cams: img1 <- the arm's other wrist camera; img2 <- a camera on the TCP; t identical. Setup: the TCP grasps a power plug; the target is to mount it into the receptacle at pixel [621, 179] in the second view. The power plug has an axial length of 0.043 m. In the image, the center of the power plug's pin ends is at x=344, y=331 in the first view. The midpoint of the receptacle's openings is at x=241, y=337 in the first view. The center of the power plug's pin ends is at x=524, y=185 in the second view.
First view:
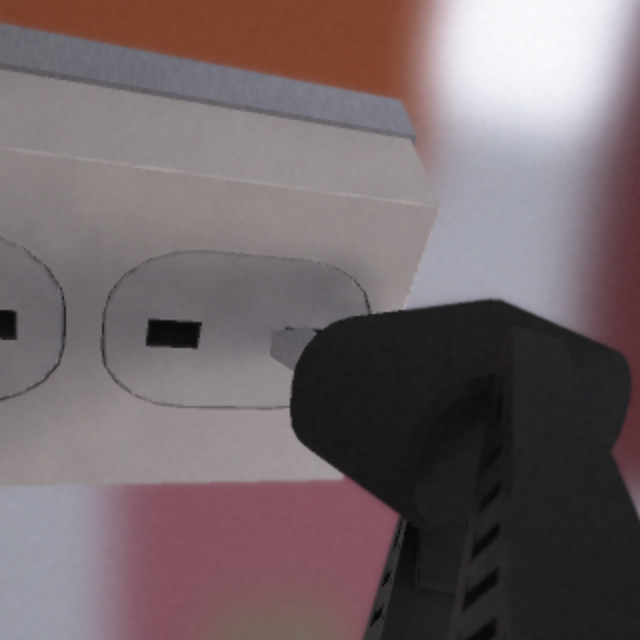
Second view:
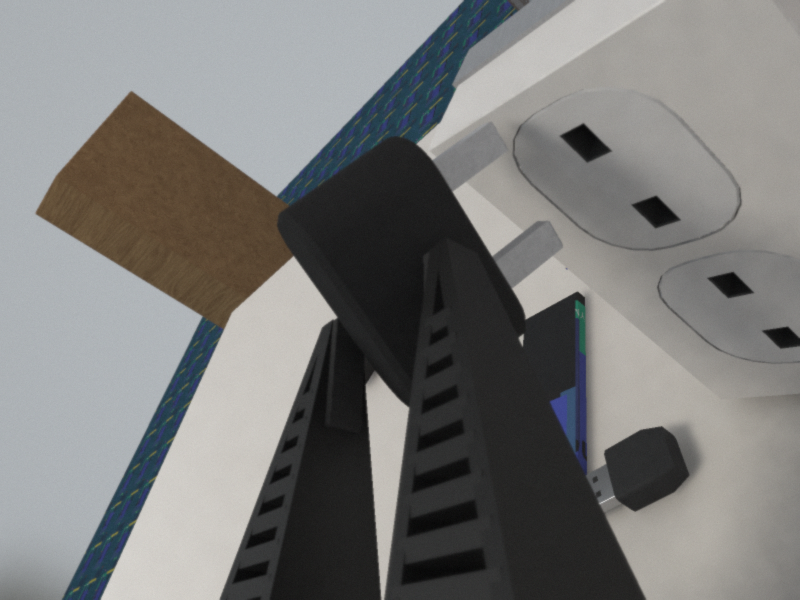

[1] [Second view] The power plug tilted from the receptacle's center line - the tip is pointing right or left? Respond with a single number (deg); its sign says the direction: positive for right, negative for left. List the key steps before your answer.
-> Tip at x=524, y=185
30 mm back along its center line: x=405, y=276
If it were straight, that would be at x=476, y=314
The difference has a component of 82.1 px left
At about 5.57 px/mm, that's 82.1 / 5.57 = 14.7 mm
Its rear end leans asin(14.7 / 30) = 29° that way, so its tip points right
Answer: +29

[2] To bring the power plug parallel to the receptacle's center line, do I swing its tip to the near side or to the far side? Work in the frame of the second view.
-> Far side

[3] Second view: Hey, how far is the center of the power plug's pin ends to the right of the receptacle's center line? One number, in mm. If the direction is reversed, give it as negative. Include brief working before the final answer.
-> Tip at x=524, y=185, receptacle at x=621, y=179
Gap along the axis ≈ 8.5 mm
Pushed straight in, it lands at x=536, y=153
Its miss has a component of 88.9 px left
Scale that way ≈ 5.19 px/mm
Offset = 88.9 / 5.19 = 17.1 mm
Answer: -17.1

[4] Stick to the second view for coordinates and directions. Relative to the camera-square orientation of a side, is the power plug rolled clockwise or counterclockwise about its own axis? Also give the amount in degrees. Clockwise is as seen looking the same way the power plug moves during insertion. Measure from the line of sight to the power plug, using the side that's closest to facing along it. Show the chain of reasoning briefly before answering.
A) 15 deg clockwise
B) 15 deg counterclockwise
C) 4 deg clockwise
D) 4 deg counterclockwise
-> Across its tip, its midline runs from x=487, y=121 to x=559, y=245
Square to the camera, that would run from x=480, y=127 to x=568, y=244
So it's rolled about 15° clockwise
Answer: A
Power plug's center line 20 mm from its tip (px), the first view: x=423, y=375
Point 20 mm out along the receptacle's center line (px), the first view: x=258, y=423
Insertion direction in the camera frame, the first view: [-0.31, -0.73, 0.61]
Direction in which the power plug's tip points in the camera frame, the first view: [-0.69, -0.39, 0.60]
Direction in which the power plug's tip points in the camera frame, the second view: [0.77, -0.60, 0.22]
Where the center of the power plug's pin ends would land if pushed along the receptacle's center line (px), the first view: x=334, y=298

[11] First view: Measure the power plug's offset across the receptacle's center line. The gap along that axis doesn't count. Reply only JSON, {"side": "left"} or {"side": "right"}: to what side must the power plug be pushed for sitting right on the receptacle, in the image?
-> {"side": "left"}

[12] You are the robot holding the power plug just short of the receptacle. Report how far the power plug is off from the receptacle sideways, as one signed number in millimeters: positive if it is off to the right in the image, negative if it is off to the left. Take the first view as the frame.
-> +16.6 mm
